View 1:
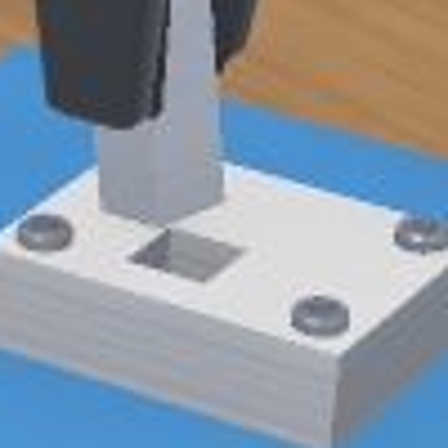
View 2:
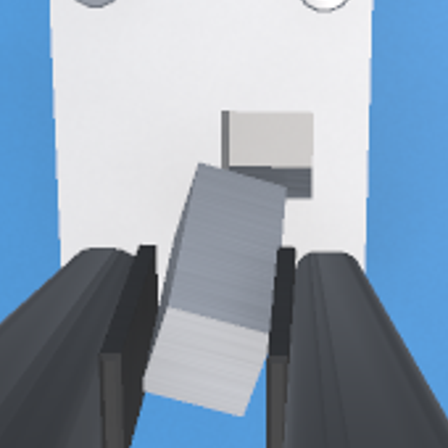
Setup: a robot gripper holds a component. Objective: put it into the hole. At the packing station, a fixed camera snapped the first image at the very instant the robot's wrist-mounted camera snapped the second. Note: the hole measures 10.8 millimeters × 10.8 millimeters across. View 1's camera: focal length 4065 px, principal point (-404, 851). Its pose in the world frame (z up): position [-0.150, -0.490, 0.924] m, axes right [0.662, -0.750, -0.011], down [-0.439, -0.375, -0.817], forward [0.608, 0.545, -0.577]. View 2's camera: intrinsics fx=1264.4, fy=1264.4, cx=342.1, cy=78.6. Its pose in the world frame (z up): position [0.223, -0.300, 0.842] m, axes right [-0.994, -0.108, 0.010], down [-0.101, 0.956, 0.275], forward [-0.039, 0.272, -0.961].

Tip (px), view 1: (163, 206)
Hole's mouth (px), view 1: (187, 255)
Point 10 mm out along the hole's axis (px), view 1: (193, 179)
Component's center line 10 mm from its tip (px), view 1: (156, 128)
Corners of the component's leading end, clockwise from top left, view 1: (100, 211), (165, 184), (225, 201), (160, 229)
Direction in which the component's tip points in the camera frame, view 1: [0.14, 0.87, 0.48]
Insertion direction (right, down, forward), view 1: [0.01, 0.82, 0.58]
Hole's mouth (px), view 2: (267, 155)
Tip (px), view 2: (230, 211)
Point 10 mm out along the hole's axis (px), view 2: (262, 185)
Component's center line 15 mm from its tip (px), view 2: (218, 286)
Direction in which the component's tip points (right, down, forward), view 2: [0.00, -0.44, 0.90]
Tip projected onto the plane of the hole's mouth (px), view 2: (231, 202)
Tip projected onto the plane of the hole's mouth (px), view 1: (161, 229)

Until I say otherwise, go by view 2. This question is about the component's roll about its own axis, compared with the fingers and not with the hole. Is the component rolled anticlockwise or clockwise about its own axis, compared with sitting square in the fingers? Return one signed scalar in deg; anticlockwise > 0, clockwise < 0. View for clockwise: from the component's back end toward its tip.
-17

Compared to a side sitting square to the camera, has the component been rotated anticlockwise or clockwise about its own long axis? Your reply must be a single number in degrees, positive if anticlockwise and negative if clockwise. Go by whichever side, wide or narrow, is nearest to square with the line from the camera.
-9

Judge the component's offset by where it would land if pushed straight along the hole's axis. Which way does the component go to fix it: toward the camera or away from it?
Toward the camera, 7 mm.

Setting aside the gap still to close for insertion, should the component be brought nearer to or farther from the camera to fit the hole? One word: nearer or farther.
nearer

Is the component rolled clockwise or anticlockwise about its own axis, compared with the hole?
Clockwise

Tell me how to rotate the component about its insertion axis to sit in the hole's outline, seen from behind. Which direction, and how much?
Counterclockwise, 17 degrees

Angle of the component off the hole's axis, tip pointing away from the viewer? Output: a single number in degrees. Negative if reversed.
-10

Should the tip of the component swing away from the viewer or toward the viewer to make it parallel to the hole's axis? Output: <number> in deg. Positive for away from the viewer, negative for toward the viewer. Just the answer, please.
10

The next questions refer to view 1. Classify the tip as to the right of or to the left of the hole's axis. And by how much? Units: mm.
Left, 3 mm

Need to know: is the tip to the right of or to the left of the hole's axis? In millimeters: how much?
Left, 3 mm
